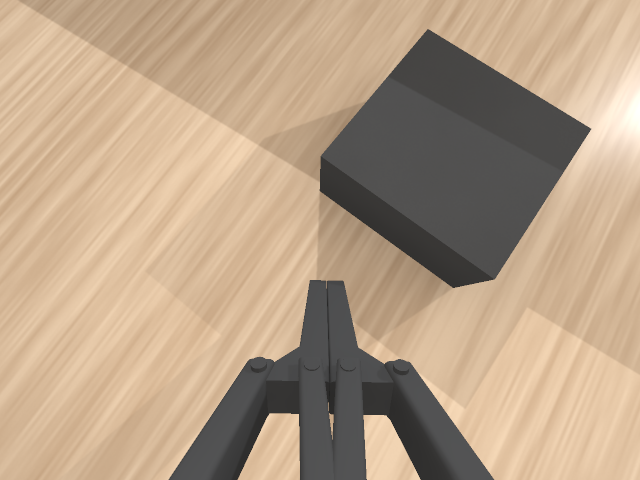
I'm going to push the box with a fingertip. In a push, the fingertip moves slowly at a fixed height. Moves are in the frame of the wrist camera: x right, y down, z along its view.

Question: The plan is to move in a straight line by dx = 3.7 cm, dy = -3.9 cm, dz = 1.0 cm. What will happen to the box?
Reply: It slides along with almost no turn.

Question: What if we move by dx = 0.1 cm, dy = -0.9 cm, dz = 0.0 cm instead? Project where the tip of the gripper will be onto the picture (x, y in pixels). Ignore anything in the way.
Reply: (327, 273)
